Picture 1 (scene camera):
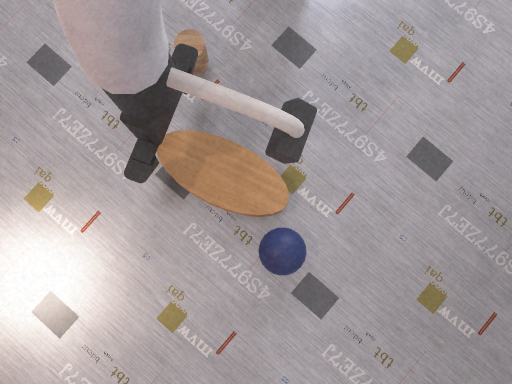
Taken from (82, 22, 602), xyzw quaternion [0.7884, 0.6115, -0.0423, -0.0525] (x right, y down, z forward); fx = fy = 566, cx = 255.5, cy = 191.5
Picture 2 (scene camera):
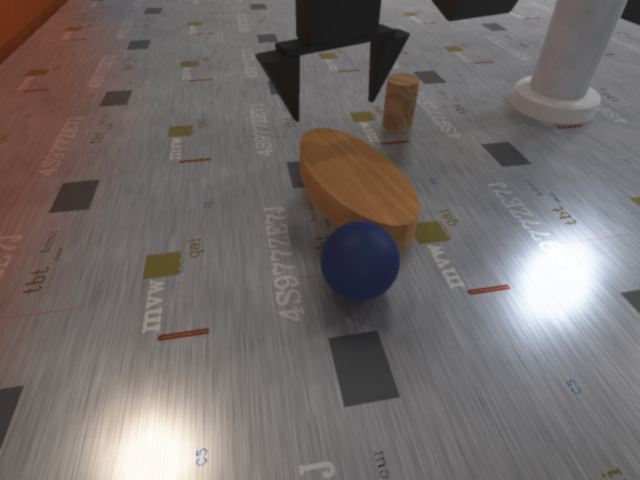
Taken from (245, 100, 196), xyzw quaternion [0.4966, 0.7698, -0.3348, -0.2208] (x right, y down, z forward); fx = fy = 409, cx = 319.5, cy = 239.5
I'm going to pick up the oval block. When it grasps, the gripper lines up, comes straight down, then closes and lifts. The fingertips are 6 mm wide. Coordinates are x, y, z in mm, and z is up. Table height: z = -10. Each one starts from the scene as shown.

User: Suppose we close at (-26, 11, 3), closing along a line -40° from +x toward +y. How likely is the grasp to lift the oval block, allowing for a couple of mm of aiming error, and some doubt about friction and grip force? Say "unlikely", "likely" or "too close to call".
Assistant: likely

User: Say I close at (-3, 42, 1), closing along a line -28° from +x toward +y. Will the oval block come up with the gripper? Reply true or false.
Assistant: true

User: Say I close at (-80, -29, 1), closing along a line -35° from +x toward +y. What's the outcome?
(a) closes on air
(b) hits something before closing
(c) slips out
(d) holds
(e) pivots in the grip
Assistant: b

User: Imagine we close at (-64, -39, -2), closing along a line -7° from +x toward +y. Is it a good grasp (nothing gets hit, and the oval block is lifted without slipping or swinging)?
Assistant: No.

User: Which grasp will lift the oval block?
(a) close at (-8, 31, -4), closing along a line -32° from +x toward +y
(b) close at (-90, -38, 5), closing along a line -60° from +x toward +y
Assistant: (a)

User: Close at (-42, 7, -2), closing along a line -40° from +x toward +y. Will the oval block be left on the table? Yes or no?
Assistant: Yes

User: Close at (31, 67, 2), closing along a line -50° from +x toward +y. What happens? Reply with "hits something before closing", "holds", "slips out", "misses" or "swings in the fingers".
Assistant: hits something before closing
